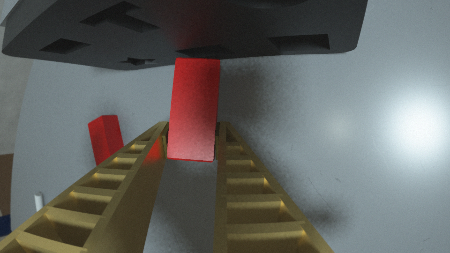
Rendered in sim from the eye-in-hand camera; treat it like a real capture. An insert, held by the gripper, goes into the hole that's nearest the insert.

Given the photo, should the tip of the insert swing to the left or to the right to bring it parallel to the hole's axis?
Left
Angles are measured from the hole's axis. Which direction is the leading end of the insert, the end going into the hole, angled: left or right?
right
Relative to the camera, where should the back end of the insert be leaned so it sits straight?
Away from the camera
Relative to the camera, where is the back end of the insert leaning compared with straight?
Toward the camera
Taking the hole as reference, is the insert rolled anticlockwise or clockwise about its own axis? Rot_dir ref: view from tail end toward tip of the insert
Clockwise
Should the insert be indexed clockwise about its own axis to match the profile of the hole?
No
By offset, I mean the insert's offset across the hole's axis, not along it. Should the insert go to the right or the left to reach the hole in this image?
The right
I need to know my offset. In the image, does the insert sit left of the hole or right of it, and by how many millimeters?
Left of it, 3 mm
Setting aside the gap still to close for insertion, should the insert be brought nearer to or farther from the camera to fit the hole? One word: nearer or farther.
nearer
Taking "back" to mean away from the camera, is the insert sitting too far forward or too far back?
too far back
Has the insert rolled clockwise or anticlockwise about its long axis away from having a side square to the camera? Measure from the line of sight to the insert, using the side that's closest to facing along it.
Anticlockwise
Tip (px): [199, 62]
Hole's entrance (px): [205, 51]
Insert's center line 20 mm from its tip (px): [195, 102]
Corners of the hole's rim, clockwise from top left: [174, 50], [219, 44], [236, 53], [194, 57]
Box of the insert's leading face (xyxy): [177, 57, 219, 67]
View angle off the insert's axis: 71 degrees
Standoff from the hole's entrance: 0.4 cm
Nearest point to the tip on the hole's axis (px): [205, 59]
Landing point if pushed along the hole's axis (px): [199, 55]
